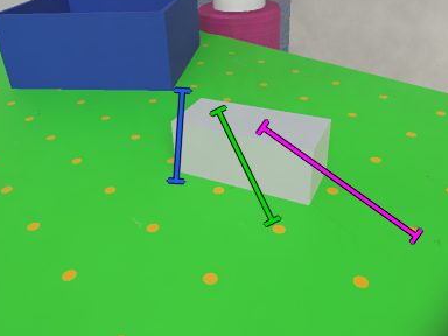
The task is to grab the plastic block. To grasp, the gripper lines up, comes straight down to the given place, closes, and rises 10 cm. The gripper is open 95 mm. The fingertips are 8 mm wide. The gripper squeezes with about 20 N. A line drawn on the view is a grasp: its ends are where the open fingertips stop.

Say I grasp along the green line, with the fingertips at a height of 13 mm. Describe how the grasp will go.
It's held firmly, and lifts cleanly.
